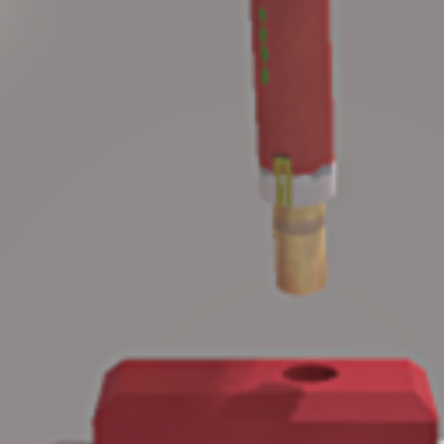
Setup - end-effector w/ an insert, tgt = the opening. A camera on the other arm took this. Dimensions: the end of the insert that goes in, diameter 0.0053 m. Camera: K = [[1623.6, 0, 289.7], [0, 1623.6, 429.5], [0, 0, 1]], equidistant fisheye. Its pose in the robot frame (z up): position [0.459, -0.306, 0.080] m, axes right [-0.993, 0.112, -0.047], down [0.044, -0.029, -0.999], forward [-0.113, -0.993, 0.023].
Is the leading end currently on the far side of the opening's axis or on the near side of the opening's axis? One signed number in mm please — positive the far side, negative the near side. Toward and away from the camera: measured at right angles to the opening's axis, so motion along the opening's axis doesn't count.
-2.8
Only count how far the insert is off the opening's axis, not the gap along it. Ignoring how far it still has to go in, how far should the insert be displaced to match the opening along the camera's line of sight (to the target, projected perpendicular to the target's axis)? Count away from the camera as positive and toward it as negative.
+2.8 mm
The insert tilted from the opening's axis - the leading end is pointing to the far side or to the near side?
far side
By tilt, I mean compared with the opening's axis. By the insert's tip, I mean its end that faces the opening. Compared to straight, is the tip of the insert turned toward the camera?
No
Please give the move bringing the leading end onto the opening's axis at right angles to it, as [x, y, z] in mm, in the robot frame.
[-1.2, -2.5, 1.0]
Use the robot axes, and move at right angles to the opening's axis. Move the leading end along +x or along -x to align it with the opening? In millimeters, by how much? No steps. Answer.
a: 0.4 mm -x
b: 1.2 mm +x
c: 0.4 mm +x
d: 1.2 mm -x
d
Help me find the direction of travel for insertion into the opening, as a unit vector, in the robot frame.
[0.00, -0.39, -0.92]
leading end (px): (301, 284)
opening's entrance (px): (309, 372)
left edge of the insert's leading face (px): (275, 285)
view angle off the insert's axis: 64 degrees
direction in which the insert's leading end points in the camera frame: [0.04, 0.86, 0.51]
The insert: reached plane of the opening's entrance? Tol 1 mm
no
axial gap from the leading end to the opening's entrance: 10.6 mm
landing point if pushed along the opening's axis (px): (301, 381)
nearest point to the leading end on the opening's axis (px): (309, 276)
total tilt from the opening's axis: 10 degrees
